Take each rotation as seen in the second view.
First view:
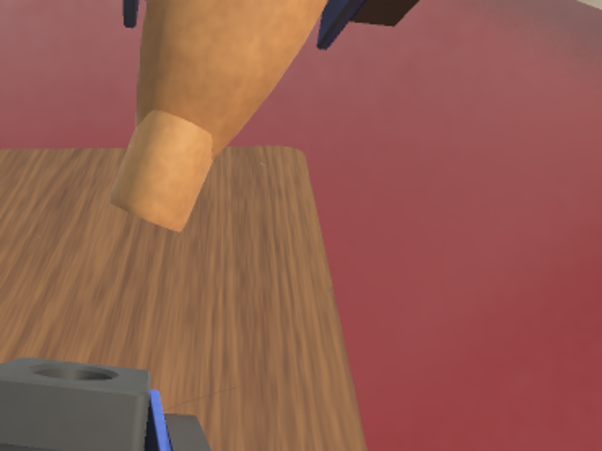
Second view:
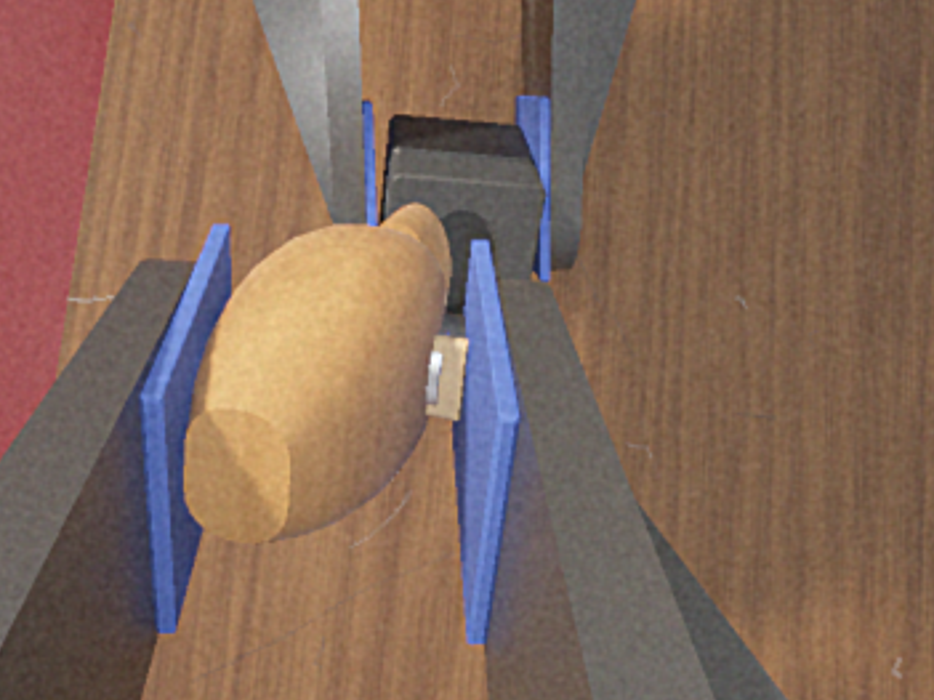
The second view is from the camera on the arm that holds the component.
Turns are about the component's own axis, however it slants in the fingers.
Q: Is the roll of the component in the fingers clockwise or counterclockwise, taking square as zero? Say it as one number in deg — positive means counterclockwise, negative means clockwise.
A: -1.4
